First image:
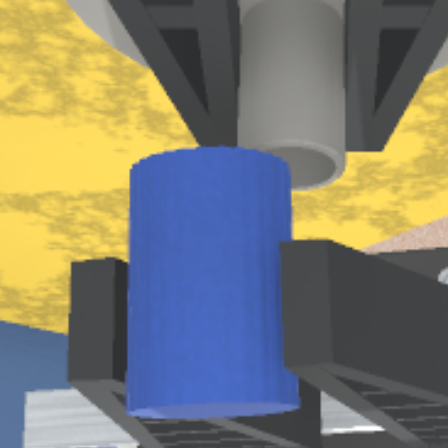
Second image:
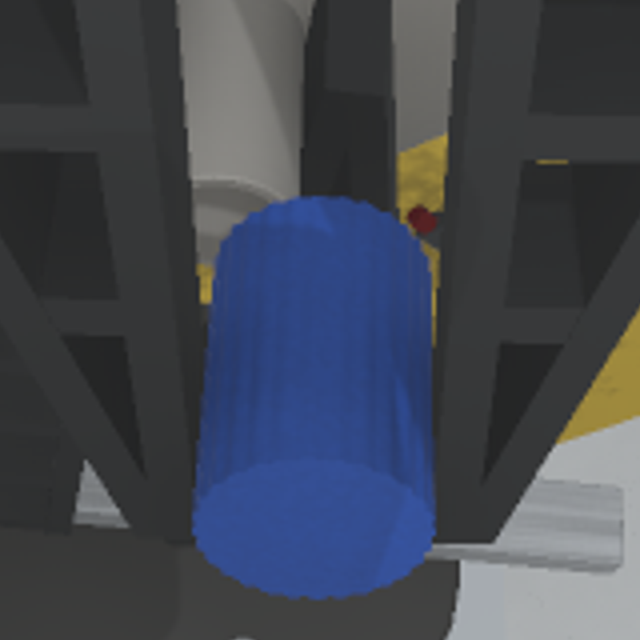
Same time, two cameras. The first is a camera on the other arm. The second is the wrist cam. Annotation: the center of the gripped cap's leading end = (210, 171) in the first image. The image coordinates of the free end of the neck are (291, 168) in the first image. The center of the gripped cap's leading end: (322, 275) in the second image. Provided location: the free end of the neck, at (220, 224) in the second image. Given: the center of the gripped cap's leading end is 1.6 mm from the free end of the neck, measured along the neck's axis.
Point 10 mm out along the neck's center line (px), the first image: (290, 256)
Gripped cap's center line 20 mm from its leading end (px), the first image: (213, 370)
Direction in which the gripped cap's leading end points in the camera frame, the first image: [-0.04, -0.94, 0.33]
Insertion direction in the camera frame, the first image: [0.00, -0.87, 0.49]
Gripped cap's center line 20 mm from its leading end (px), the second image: (315, 487)
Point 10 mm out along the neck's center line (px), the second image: (214, 341)
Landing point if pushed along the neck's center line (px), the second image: (322, 257)
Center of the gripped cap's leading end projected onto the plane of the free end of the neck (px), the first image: (211, 157)

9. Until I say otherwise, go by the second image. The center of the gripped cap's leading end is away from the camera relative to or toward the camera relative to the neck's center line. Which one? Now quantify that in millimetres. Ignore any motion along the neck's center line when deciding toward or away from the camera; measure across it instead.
Away, 4 mm

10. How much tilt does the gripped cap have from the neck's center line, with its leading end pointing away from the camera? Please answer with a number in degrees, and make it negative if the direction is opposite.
+10
